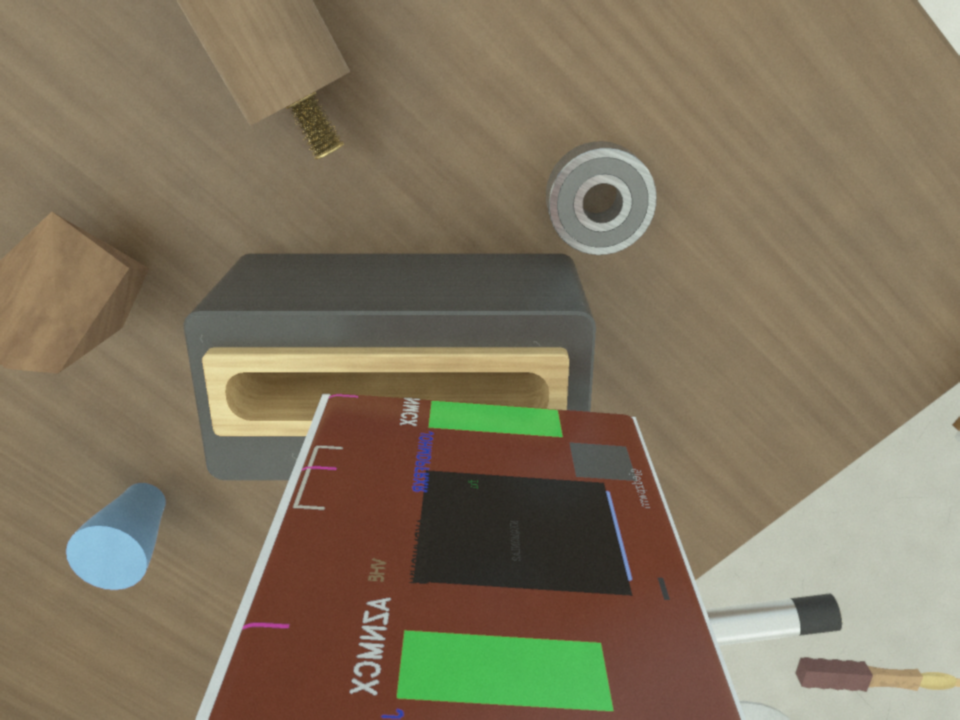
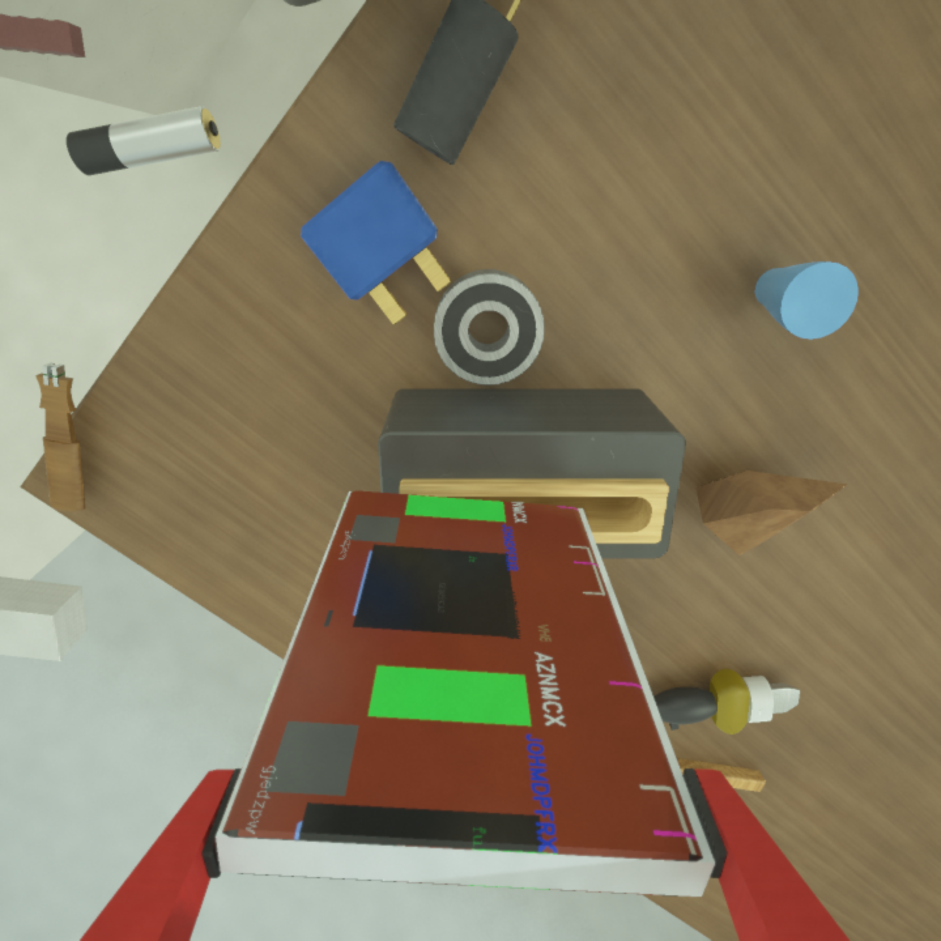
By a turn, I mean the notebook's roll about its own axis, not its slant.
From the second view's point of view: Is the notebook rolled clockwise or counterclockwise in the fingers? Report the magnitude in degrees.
Clockwise, 5 degrees
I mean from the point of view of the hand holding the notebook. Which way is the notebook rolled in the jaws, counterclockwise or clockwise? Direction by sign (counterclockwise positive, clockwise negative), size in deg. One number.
-5
